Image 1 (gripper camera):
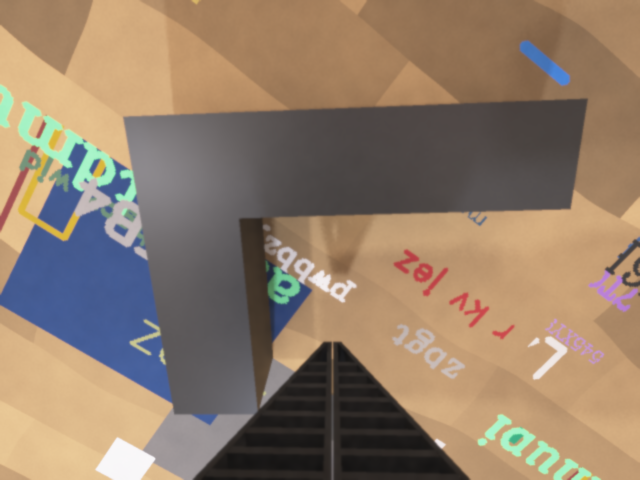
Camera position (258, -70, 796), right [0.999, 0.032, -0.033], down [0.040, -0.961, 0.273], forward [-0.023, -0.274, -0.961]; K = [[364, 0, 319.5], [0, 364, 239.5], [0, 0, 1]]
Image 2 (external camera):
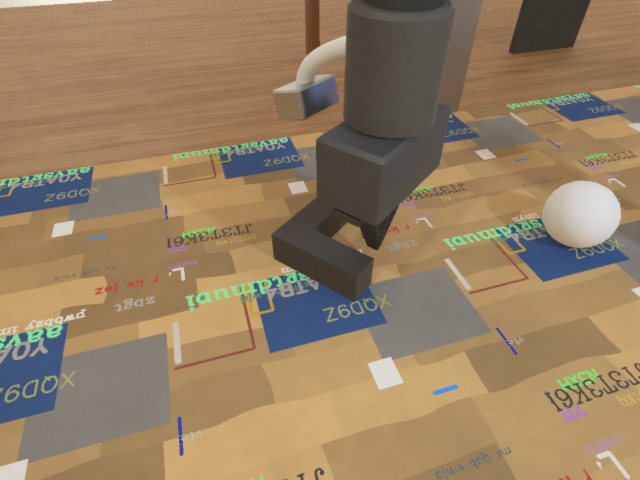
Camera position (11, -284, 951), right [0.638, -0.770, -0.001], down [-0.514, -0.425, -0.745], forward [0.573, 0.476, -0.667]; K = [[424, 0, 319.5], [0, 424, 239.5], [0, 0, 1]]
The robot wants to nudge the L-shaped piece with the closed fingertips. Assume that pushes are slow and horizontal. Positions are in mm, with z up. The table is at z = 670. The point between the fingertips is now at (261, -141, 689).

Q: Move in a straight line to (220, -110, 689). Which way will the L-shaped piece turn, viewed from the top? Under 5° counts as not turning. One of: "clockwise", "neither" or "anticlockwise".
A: clockwise
